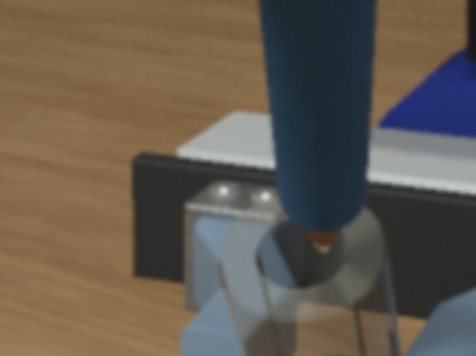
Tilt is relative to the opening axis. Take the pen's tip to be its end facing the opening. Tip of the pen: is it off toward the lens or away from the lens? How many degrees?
Away from the lens, 20.5°
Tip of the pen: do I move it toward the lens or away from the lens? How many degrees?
Toward the lens, 20.5°
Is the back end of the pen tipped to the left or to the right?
right
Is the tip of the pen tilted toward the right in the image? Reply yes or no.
no
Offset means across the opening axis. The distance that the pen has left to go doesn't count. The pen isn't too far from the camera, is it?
No, it isn't.
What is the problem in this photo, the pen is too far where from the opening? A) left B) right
B
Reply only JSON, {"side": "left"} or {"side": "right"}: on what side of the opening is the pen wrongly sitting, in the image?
{"side": "right"}
